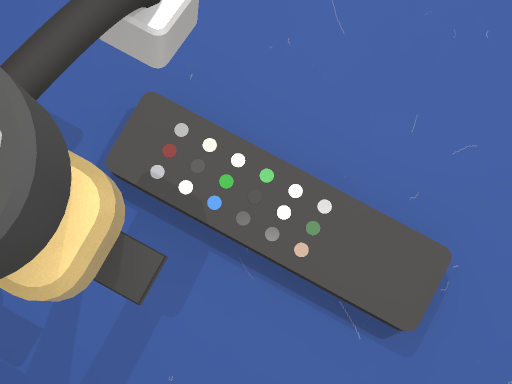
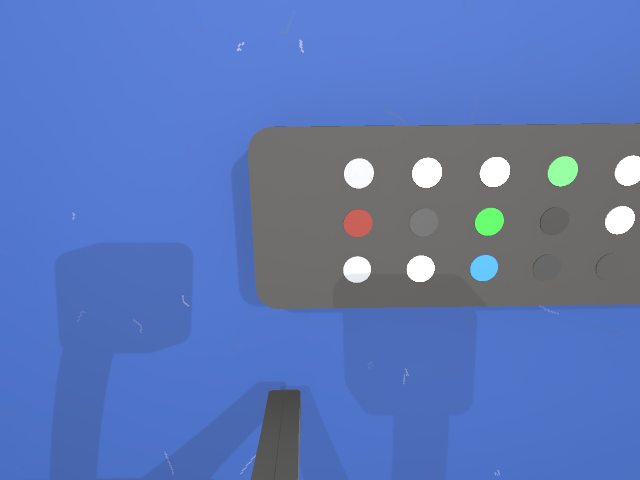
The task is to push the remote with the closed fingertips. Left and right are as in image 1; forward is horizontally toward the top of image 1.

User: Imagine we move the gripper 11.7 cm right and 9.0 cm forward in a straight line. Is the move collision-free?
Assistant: No
